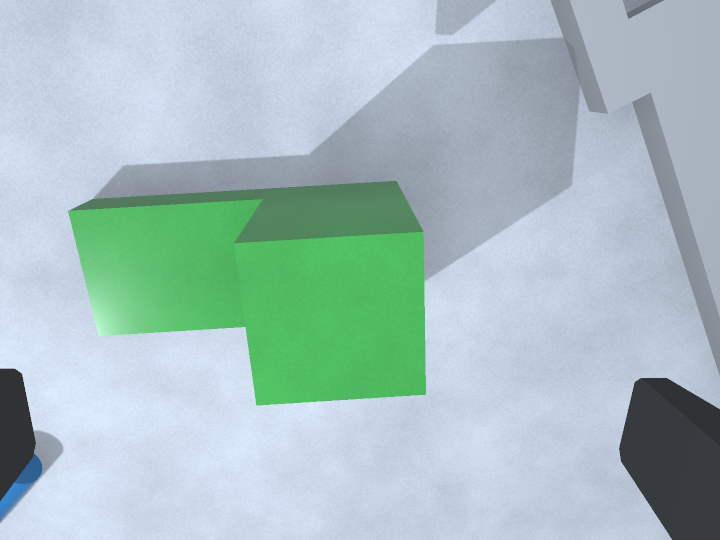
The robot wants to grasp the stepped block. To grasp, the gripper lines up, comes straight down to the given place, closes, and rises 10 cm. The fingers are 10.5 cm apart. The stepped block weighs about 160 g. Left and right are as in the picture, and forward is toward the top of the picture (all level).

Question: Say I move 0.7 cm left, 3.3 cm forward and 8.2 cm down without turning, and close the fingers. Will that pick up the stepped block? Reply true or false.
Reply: false
